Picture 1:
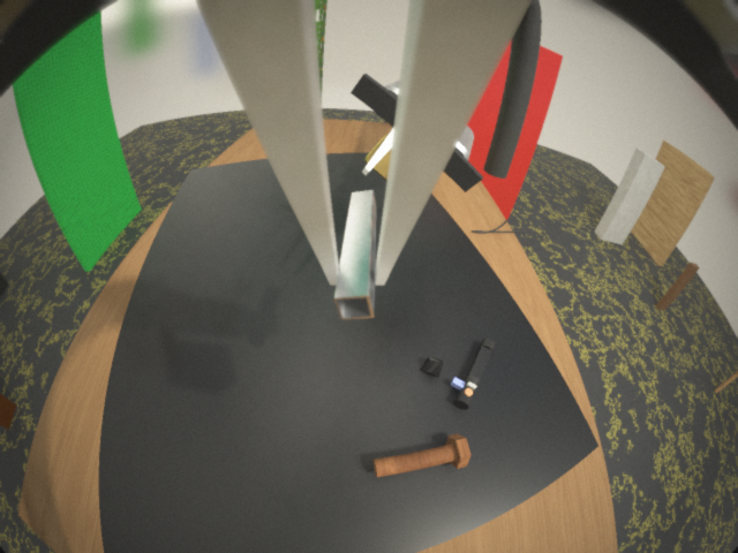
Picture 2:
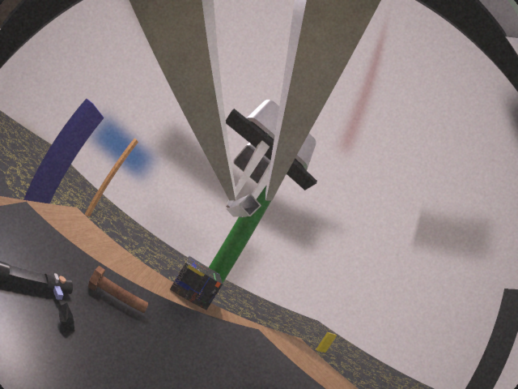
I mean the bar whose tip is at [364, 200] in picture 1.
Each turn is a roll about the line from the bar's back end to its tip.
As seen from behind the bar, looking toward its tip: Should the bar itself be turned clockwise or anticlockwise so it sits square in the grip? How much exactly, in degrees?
10.9° clockwise
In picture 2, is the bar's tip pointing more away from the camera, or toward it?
toward
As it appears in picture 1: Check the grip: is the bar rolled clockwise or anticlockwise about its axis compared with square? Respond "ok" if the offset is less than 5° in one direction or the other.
anticlockwise
